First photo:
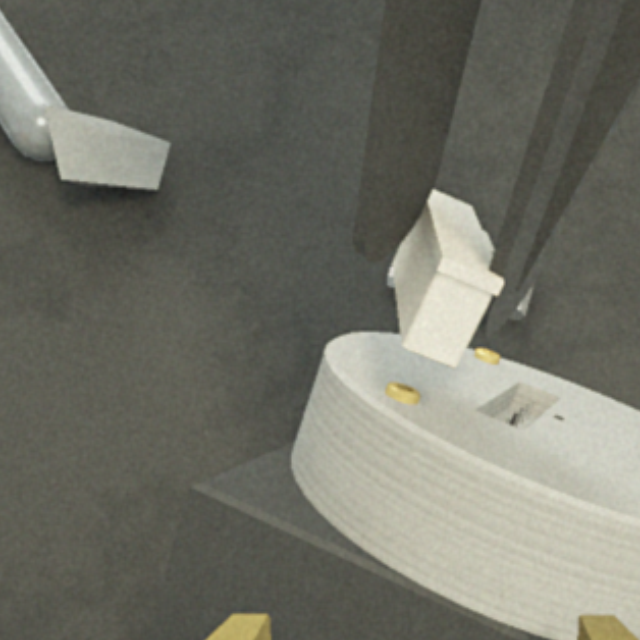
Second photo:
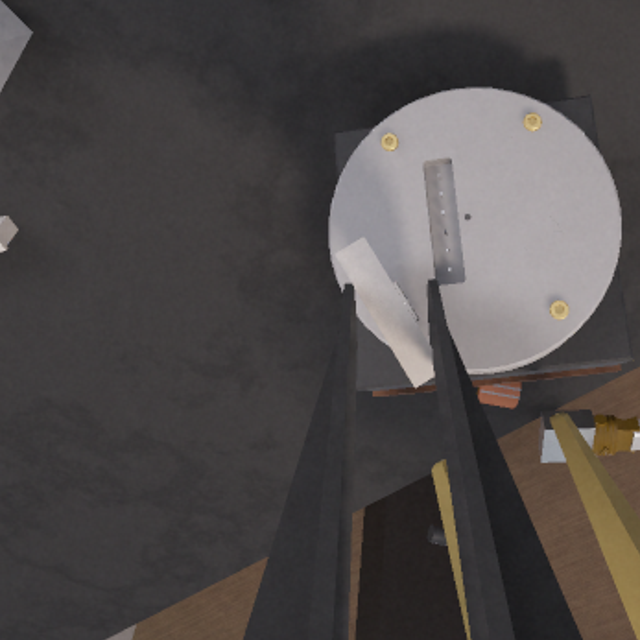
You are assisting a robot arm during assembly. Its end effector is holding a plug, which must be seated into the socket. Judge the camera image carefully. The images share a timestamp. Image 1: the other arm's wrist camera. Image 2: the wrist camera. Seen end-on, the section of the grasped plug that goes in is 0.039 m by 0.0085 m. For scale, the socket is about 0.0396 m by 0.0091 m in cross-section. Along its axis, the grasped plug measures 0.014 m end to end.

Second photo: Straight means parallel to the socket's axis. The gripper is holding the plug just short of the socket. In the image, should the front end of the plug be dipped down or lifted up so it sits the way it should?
down
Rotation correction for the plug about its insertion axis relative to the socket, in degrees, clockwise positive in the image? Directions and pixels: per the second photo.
+25
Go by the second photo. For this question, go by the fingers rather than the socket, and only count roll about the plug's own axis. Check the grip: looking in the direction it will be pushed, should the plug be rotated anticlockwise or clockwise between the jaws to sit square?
It should be rotated clockwise between the jaws.
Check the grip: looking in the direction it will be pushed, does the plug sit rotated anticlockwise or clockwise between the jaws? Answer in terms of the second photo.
It sits rotated anticlockwise between the jaws.
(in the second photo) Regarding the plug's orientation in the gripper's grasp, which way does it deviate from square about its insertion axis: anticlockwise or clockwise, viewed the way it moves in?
Anticlockwise
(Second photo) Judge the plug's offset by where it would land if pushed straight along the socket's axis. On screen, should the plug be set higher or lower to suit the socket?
higher
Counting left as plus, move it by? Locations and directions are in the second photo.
-14 mm
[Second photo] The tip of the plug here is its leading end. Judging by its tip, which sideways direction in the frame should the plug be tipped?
Right
